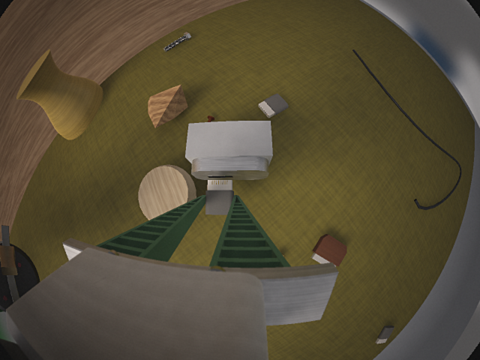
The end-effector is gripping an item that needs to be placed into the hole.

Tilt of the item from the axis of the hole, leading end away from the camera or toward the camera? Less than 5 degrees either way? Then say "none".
none
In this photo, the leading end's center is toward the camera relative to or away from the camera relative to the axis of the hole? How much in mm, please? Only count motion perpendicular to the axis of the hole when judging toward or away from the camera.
Unclear from this view: somewhere between 4.0 mm toward and 13.0 mm away. I'd look again from closer, or from another side.
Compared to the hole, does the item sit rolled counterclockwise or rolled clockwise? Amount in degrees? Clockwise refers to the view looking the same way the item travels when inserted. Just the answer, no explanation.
0 degrees
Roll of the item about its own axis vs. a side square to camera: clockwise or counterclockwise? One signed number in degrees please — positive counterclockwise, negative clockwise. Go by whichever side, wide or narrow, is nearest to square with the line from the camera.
9
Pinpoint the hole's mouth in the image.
[220, 176]
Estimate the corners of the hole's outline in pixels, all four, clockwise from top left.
[207, 176], [232, 175], [233, 177], [208, 177]
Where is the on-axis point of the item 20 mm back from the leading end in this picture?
[219, 203]
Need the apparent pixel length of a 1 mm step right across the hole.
1.1
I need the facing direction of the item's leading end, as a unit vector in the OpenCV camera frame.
[0.01, -0.98, 0.19]
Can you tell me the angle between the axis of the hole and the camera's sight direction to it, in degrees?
78
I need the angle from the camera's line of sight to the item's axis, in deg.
79
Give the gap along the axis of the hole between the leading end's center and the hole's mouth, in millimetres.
3.3
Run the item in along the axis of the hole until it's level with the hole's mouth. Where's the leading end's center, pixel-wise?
[220, 176]
